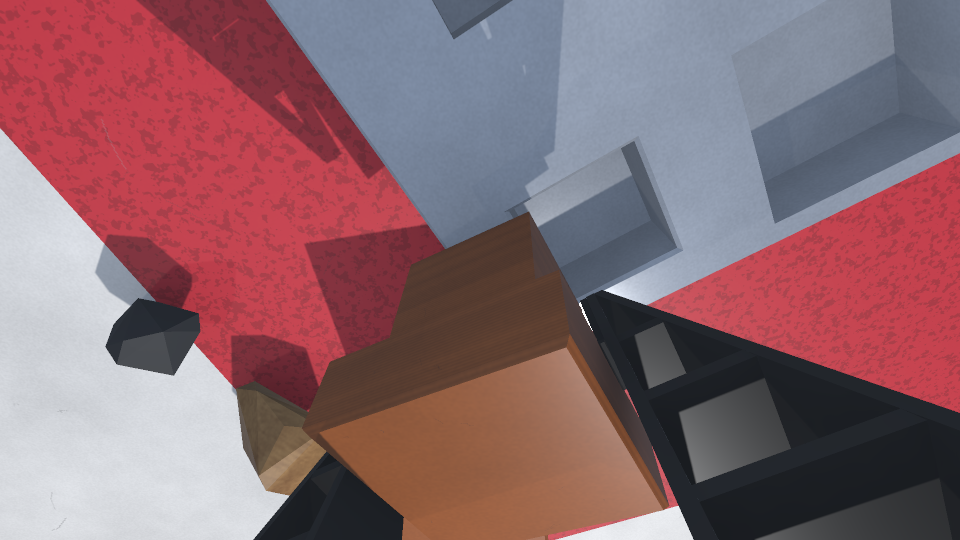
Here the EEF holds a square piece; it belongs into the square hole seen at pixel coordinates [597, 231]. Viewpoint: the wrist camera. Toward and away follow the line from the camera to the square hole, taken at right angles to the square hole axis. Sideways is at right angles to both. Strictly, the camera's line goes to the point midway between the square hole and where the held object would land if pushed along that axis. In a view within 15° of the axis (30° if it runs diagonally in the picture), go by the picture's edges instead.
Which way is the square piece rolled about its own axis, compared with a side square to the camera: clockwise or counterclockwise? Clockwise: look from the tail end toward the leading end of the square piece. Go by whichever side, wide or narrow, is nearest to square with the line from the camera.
Counterclockwise
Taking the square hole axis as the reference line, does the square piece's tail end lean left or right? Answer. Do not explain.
Left
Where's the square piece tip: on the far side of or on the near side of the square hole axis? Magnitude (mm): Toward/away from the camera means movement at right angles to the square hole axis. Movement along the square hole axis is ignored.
Far side, 1 mm
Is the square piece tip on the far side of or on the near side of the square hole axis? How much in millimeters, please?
Far side, 1 mm
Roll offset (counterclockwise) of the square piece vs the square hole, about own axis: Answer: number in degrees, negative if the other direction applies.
-1
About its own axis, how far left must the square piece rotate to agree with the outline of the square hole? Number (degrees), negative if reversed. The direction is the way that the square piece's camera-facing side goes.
1
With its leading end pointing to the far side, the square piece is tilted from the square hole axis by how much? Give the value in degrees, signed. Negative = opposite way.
-1
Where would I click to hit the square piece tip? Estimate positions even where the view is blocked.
(498, 284)
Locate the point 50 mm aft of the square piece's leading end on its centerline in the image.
(495, 470)
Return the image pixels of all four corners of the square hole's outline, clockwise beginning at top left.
(509, 213), (635, 141), (678, 249), (565, 306)
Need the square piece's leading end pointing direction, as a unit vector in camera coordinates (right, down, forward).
[0.04, -0.57, 0.82]
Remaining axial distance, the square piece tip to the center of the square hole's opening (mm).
4 mm
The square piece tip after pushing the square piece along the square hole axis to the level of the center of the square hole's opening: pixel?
(496, 276)
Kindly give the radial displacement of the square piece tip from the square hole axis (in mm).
27 mm
